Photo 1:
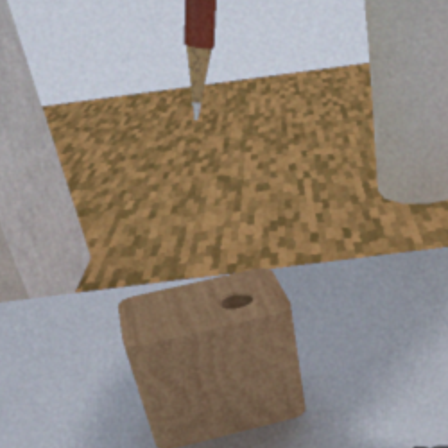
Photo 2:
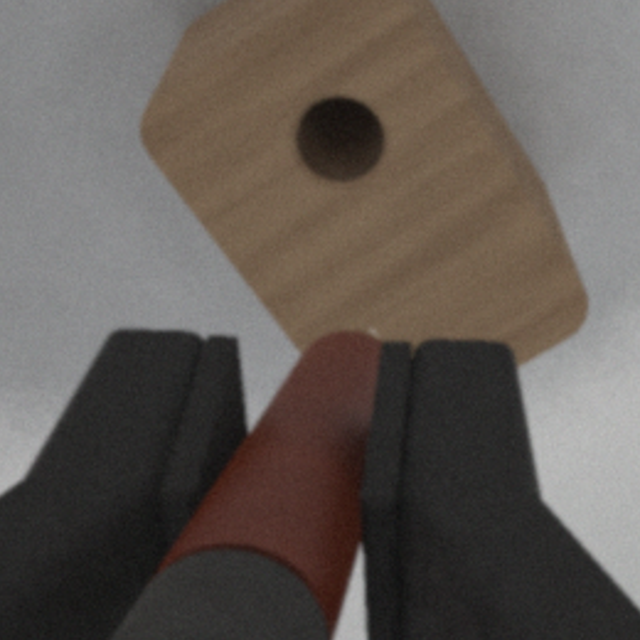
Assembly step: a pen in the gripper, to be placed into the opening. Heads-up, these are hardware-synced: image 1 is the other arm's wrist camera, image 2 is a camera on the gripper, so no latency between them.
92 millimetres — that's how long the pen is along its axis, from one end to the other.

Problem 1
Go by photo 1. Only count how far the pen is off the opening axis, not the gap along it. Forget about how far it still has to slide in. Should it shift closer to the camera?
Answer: No
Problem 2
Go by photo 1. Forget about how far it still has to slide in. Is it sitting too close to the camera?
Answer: Yes
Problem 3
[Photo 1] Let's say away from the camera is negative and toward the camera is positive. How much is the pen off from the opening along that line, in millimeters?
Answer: +4.1 mm
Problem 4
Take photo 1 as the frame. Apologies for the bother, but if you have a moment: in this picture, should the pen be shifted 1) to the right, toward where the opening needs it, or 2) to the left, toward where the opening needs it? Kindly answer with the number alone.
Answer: 1
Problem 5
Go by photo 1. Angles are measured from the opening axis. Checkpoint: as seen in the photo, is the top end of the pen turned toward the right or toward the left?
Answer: right
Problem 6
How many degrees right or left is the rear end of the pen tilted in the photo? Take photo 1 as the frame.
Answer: 14° right.
